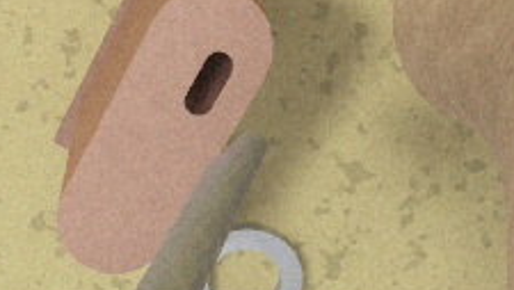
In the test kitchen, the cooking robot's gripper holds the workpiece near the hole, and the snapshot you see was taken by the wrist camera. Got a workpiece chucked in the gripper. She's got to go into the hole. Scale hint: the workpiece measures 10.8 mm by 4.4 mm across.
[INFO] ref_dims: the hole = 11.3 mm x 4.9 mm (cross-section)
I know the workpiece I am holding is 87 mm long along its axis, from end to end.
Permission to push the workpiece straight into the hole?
Not yet. Swing the workpiece's back end 11° right and 5° farther from the camera, pivoting on its leading end. Roll it 16° counterclockwise, as seen from its back end. Move the workpiece 2.8 mm left and 1.6 mm closer to the camera. Then guide it straight in.
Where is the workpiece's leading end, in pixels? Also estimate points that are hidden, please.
(235, 160)
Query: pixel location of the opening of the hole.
(208, 84)
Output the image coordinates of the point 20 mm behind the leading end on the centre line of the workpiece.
(211, 207)
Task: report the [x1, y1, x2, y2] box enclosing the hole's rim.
[184, 52, 233, 115]
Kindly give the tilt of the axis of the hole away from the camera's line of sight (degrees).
18
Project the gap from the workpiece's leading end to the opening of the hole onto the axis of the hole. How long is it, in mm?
31.2 mm
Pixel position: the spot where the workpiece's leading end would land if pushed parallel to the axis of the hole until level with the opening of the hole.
(226, 90)
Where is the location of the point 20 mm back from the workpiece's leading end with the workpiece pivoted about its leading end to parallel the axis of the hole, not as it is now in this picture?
(242, 218)
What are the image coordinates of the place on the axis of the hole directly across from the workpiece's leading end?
(214, 153)
